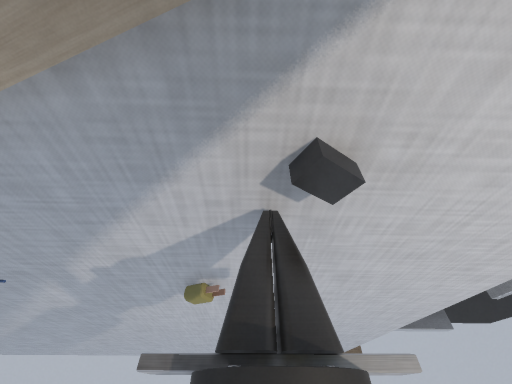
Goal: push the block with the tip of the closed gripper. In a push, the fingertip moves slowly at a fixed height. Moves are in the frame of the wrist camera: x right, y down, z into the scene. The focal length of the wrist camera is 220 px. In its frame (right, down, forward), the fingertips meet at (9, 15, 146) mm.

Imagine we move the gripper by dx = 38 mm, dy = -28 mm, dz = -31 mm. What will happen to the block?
It slides, and turns counterclockwise by about 40° (seen from above).
